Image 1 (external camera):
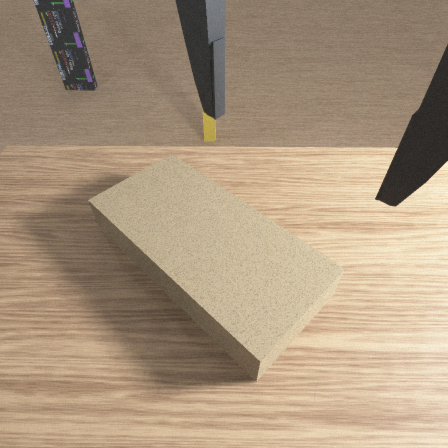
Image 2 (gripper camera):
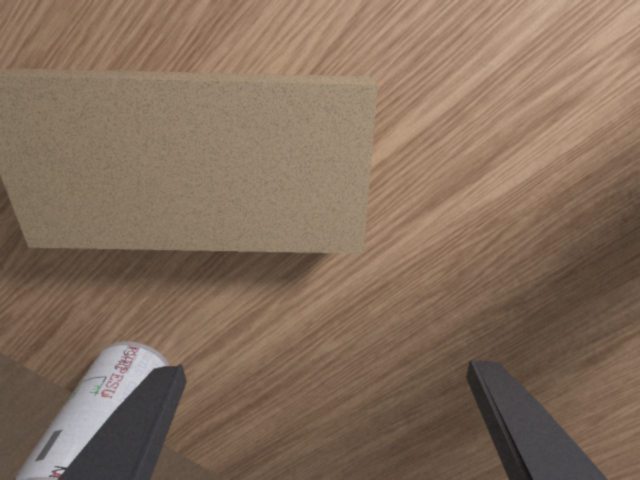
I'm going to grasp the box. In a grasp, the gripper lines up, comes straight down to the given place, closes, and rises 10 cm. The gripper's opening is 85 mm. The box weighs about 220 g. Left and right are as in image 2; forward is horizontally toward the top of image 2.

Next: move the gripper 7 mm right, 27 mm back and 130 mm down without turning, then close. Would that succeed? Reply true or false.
false
